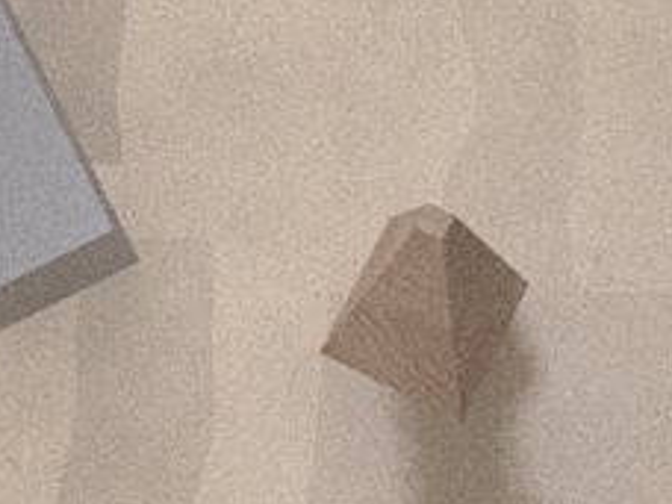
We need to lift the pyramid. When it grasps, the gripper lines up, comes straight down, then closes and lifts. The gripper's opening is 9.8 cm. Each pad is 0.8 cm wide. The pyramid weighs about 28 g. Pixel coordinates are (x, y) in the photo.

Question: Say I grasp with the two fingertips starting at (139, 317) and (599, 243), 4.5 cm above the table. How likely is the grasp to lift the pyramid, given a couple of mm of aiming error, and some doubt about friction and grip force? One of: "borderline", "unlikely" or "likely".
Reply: borderline
